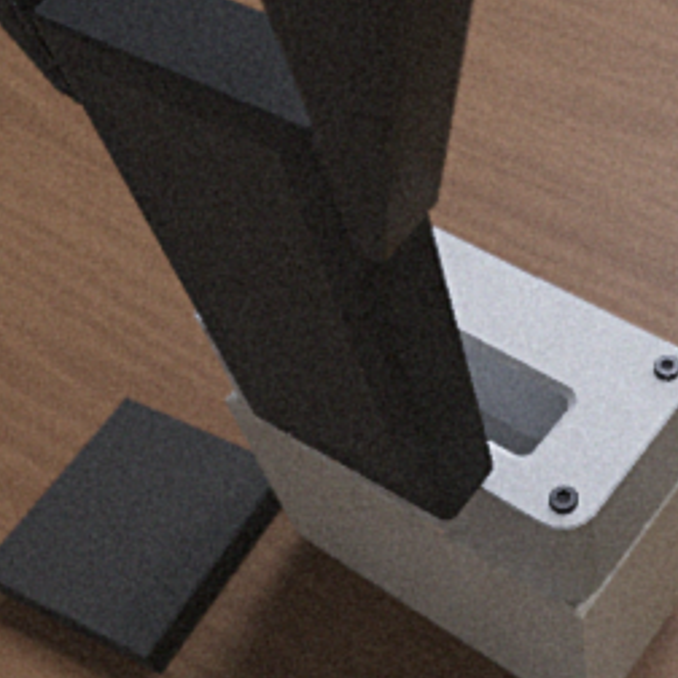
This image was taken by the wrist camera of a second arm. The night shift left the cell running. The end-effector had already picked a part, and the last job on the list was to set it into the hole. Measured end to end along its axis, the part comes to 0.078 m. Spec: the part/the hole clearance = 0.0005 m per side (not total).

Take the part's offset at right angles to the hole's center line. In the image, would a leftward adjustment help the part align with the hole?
No

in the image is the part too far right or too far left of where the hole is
too far left

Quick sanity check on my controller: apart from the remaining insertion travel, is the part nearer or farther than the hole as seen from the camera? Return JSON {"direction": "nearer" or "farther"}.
{"direction": "nearer"}

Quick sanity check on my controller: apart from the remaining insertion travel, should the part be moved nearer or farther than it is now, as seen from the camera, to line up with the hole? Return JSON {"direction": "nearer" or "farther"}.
{"direction": "farther"}

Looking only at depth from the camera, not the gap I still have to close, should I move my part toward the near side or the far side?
Toward the far side.

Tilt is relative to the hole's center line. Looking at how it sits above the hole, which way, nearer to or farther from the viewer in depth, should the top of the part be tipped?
Toward the viewer

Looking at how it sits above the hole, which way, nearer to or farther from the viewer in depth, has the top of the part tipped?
Away from the viewer

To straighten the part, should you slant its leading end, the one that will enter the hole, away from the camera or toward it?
away
